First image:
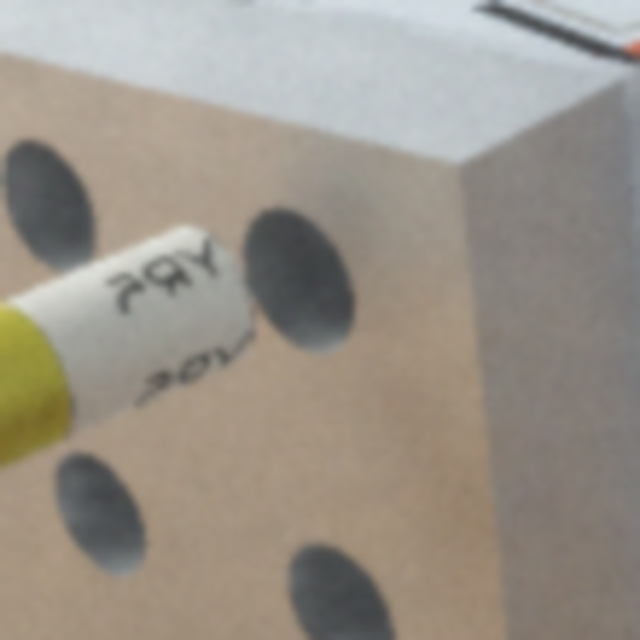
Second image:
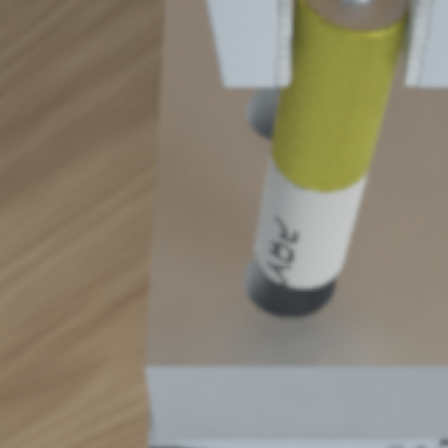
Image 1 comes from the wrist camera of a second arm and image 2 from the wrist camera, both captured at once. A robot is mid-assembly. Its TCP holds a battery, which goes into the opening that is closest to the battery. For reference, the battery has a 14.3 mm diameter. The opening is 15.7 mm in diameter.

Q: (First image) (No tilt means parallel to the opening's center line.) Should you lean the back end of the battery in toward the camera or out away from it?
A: toward
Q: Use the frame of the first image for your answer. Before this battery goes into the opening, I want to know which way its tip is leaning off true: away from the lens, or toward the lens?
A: Toward the lens
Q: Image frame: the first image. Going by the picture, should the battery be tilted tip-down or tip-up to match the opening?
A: tip-up
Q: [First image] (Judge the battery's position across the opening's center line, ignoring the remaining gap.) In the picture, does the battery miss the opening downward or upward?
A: It misses upward in the picture.
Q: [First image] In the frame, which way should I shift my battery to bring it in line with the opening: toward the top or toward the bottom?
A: bottom
